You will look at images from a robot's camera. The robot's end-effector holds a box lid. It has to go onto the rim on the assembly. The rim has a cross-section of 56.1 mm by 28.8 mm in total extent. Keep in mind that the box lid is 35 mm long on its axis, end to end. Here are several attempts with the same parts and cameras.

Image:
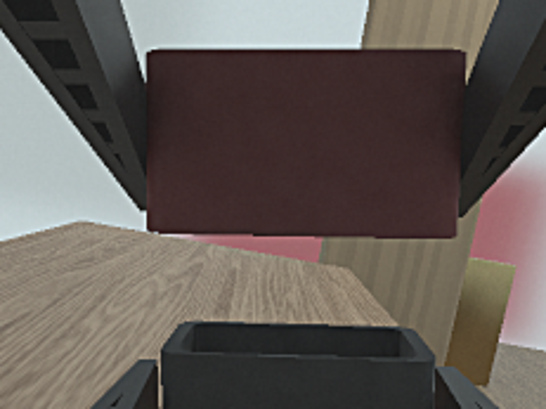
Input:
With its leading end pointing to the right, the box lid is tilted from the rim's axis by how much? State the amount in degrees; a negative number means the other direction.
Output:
0.0
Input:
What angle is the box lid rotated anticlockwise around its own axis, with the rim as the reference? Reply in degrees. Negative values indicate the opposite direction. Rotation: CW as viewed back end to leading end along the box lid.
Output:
0.0
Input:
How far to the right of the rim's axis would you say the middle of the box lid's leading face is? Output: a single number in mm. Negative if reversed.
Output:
0.0
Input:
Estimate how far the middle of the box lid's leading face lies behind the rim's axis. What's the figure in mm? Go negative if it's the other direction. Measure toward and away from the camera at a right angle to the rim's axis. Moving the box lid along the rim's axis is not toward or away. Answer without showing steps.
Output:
0.0
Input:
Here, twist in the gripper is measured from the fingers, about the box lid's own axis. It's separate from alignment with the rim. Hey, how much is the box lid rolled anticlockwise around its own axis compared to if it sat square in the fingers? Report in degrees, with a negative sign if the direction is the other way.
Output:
0.0

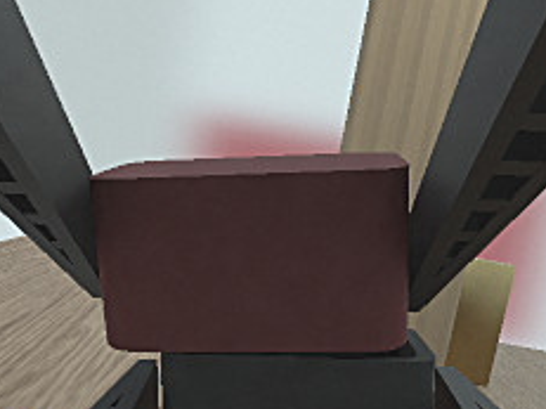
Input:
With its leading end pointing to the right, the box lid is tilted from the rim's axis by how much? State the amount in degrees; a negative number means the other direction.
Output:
3.3
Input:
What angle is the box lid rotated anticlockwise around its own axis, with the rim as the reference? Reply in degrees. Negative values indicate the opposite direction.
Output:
-3.2
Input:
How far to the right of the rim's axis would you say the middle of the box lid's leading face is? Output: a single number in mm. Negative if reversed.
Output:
-8.3
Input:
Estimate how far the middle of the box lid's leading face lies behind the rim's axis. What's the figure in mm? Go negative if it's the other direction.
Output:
-0.5
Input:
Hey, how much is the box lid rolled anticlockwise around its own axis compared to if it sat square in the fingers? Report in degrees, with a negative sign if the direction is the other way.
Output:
-2.8

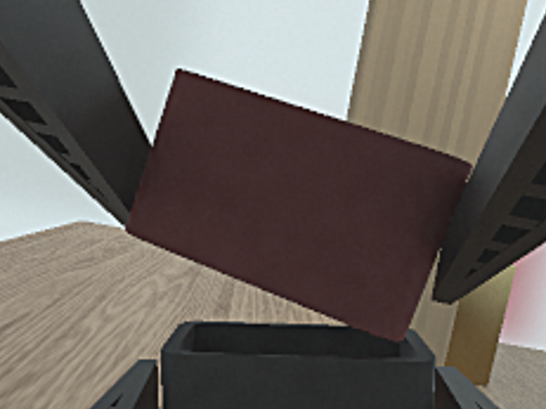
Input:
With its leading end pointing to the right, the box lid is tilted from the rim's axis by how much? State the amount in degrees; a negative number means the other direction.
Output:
-18.5
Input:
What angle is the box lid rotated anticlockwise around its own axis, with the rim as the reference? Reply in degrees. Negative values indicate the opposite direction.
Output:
-14.3
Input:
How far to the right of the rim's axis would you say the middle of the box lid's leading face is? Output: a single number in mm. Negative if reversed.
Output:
-5.9
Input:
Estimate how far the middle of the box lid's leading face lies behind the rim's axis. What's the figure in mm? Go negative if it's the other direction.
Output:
-1.1
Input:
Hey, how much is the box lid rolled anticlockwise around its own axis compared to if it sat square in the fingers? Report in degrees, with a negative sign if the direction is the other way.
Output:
-5.1

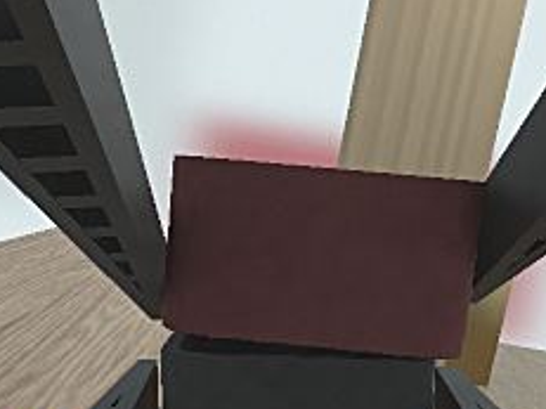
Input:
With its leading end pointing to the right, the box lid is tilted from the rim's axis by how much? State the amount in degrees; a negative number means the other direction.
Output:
-4.3
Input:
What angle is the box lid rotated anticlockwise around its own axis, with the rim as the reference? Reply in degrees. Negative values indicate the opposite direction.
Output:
0.6
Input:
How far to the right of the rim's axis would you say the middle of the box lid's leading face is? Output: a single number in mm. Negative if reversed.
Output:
2.5
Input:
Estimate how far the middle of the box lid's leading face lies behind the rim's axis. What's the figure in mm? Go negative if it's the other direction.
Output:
0.4
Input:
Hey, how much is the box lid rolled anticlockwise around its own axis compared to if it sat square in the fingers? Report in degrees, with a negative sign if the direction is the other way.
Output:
-4.6

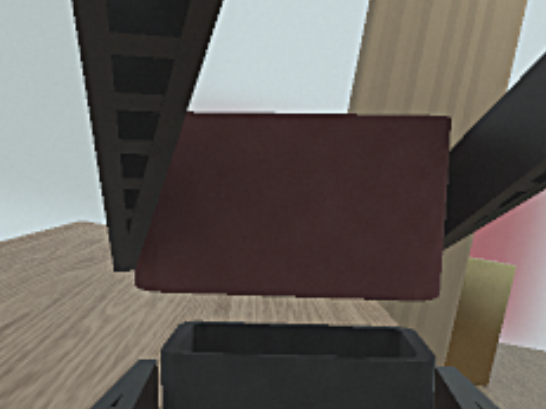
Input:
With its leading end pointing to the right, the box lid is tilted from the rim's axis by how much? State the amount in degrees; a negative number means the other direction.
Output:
-0.4
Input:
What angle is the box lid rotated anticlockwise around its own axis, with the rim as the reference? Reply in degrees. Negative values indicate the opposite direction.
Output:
-0.4
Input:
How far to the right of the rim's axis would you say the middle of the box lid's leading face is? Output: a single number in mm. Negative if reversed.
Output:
-2.6
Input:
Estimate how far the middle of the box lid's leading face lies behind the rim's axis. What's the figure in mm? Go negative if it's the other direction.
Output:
0.0
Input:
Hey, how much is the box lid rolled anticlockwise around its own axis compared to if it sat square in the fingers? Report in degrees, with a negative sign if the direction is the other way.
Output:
-23.1

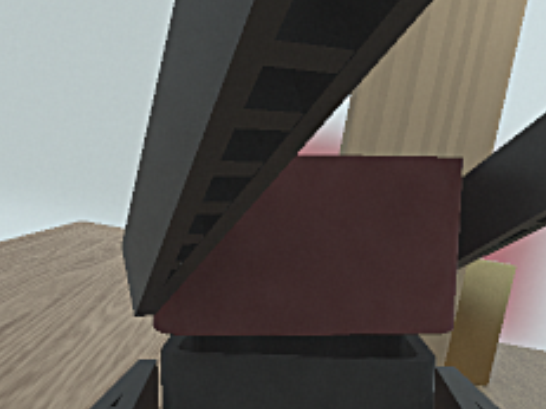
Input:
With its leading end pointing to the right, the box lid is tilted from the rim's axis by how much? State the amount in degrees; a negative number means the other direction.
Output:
0.0
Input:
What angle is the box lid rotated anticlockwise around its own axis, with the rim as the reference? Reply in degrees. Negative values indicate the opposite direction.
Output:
7.5
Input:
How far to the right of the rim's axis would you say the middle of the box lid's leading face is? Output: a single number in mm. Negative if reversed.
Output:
0.2
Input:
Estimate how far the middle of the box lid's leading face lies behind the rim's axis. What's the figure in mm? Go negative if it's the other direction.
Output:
0.2
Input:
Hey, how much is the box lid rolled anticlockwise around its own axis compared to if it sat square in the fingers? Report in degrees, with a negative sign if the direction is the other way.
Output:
-24.6

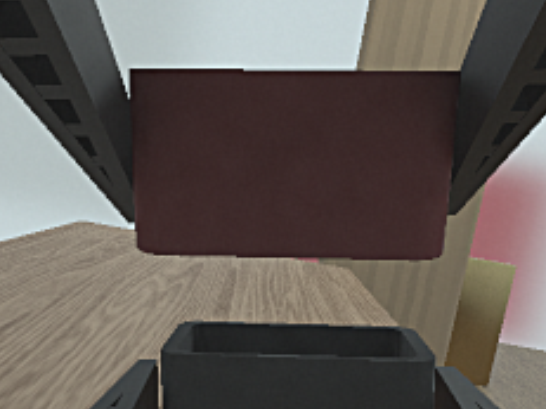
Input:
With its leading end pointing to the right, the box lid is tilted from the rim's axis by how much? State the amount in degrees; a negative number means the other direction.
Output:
-0.4
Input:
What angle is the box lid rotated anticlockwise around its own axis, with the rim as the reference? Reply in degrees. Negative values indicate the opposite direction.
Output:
1.5
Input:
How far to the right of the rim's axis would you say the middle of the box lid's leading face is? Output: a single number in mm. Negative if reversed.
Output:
-2.5
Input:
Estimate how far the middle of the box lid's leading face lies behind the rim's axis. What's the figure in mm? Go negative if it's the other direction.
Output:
0.1
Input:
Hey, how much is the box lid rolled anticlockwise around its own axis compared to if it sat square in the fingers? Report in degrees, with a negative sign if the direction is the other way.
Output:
-0.4

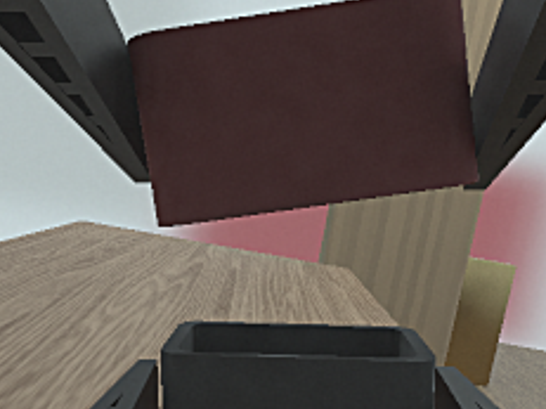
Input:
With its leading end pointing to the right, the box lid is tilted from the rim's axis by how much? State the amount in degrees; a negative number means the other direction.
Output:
8.9
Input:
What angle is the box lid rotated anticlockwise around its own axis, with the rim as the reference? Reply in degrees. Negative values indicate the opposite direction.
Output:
2.0
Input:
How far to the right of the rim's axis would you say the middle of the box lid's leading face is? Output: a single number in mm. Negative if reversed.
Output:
2.6
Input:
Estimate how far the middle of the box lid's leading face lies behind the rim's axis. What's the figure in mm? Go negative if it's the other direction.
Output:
-4.2
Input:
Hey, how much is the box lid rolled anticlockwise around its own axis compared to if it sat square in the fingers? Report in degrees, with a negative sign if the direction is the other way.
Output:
7.5
